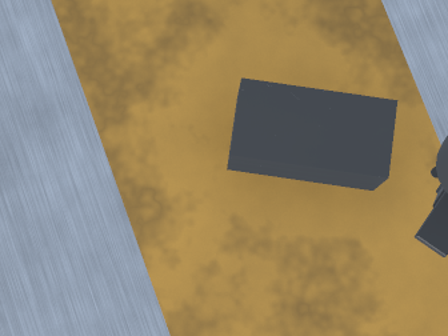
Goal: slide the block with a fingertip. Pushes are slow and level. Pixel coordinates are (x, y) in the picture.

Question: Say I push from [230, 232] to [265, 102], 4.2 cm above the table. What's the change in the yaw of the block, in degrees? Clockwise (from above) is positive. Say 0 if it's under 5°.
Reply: 43
